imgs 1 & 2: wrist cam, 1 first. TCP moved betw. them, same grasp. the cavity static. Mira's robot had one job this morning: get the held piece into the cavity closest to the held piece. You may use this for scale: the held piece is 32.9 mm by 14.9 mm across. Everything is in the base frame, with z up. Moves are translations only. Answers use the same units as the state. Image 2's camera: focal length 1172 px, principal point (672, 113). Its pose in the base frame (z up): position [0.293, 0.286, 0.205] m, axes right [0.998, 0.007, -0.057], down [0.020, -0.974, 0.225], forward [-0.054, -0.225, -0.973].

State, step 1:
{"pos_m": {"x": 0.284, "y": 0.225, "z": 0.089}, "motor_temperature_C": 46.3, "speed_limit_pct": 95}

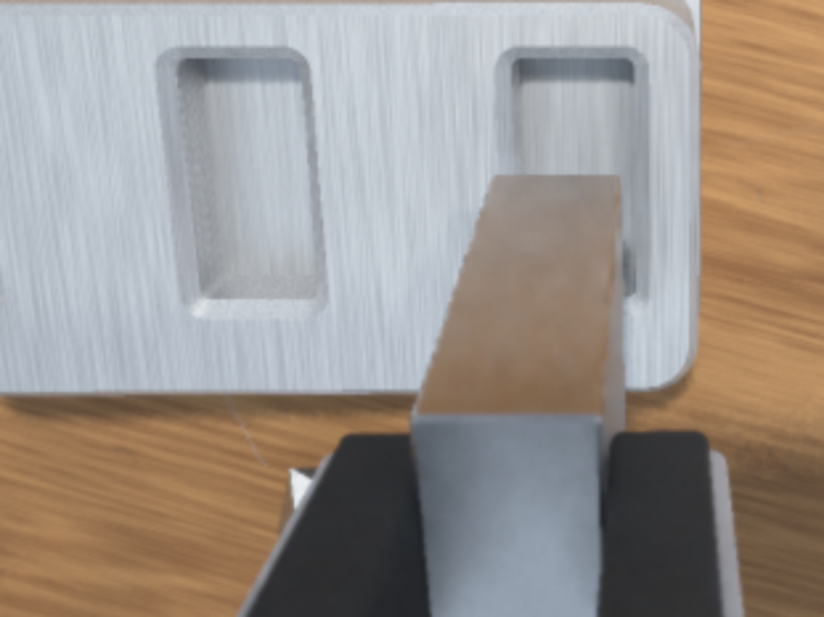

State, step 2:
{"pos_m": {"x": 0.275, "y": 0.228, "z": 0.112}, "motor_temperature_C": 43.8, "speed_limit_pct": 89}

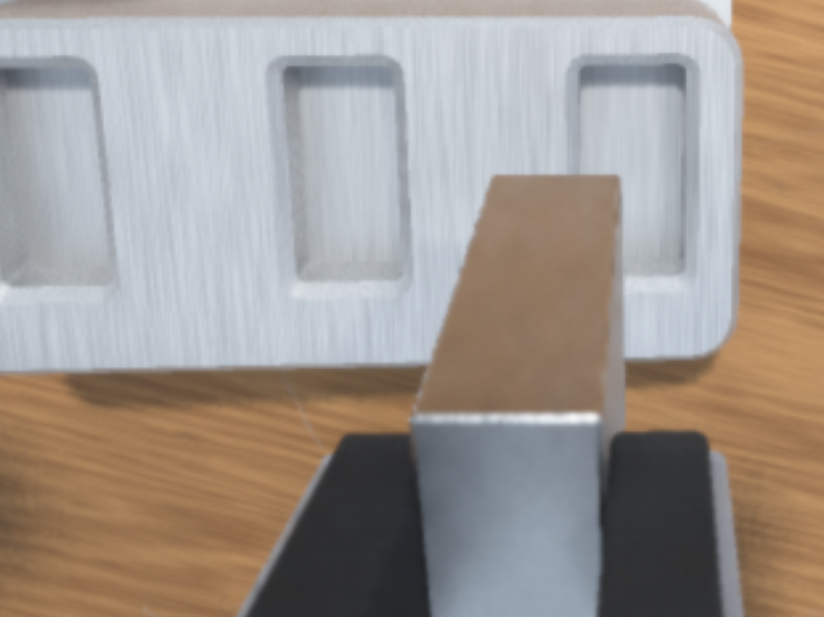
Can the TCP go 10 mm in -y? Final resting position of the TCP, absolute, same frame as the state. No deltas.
{"x": 0.275, "y": 0.218, "z": 0.112}
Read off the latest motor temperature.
43.8 C
